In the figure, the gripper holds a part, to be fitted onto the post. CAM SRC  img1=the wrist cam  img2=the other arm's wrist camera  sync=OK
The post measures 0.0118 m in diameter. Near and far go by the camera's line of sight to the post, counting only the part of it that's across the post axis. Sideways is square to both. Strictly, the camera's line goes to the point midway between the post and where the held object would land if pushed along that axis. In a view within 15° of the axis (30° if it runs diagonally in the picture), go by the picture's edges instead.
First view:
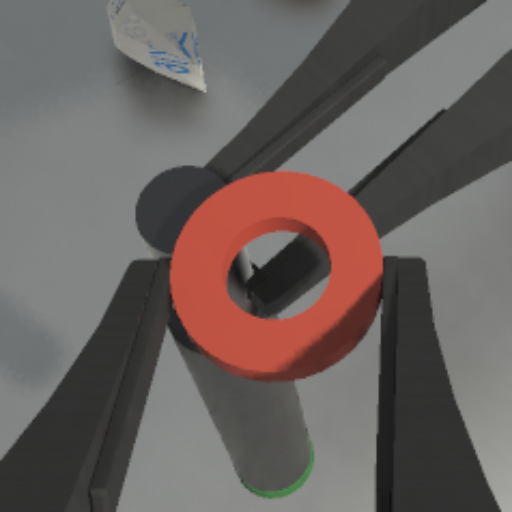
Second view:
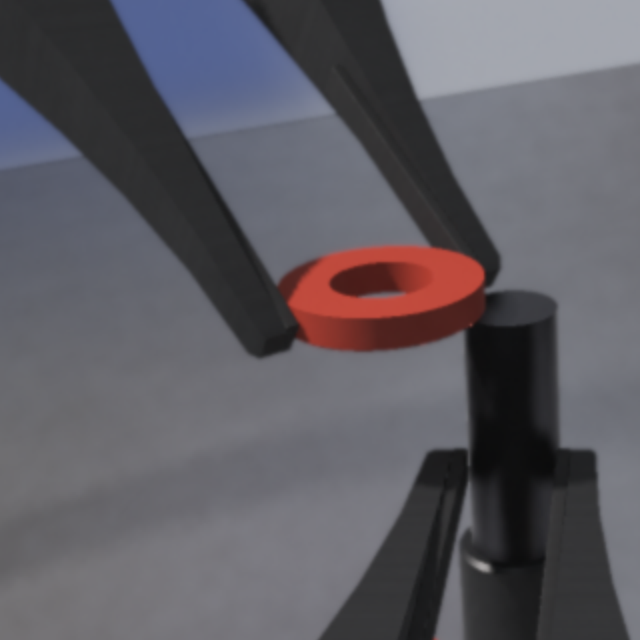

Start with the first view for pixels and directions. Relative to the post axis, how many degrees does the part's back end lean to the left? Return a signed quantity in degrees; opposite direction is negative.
0.0

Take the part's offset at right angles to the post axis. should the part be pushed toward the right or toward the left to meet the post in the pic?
toward the left

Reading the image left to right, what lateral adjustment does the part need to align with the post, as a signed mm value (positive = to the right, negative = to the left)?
-8.3 mm

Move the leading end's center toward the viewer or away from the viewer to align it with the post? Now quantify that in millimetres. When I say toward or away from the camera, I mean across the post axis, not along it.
away, 12.7 mm

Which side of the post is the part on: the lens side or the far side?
the lens side

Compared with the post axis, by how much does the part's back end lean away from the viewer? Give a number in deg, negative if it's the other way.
0.0
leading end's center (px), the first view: (280, 280)
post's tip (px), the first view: (184, 209)
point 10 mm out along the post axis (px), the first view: (171, 174)
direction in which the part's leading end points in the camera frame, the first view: [-0.01, 0.52, 0.86]
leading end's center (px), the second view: (384, 311)
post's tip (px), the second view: (509, 307)
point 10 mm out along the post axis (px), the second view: (507, 230)
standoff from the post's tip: 0.1 mm
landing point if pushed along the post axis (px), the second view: (384, 312)
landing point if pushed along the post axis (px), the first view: (280, 281)

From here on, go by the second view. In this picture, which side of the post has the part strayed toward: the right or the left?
It has strayed toward the left.

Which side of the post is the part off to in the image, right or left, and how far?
Left, 15.2 mm

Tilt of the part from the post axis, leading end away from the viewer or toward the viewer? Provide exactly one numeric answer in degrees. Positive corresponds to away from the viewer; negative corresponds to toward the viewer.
0.0
